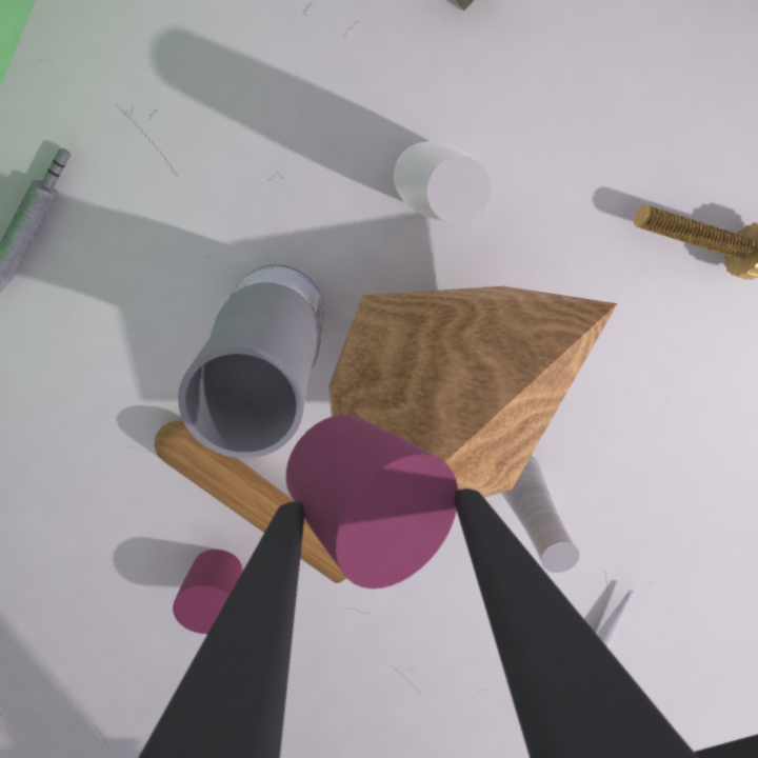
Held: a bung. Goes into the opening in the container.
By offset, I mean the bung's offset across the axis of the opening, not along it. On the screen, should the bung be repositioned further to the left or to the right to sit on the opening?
It should be repositioned further to the left.
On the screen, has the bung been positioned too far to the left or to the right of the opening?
It has been positioned too far to the right.
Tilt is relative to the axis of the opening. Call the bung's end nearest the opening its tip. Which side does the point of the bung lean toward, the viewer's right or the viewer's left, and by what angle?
The viewer's left, 29°
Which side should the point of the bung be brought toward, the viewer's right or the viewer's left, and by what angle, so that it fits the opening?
The viewer's right, 29°
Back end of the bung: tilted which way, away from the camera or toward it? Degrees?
Toward the camera, 9°
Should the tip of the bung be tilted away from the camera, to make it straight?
No
